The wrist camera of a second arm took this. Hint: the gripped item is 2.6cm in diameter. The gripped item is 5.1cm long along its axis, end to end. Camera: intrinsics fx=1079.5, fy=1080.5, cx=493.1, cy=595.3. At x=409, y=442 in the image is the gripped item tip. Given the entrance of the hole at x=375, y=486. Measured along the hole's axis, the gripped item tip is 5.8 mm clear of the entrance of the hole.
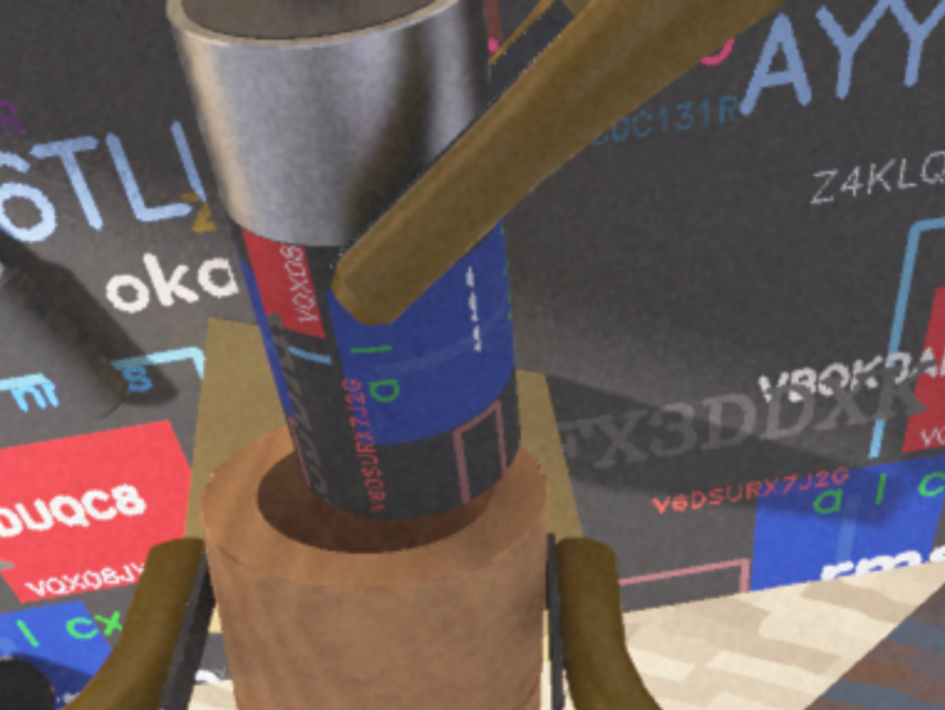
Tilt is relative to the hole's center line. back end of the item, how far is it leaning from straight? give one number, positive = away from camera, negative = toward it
-12°
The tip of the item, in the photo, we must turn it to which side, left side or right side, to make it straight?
left
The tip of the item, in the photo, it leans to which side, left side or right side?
right
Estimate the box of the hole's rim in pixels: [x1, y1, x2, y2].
[256, 431, 492, 553]
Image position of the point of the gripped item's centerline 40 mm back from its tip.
x=345, y=99
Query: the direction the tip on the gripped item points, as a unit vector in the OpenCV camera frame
[0.08, 0.65, 0.75]
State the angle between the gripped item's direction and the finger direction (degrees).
55 degrees
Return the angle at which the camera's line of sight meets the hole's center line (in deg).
59 degrees
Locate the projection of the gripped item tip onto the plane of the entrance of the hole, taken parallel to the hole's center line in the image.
x=411, y=485
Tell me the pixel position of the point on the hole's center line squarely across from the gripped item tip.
x=372, y=444
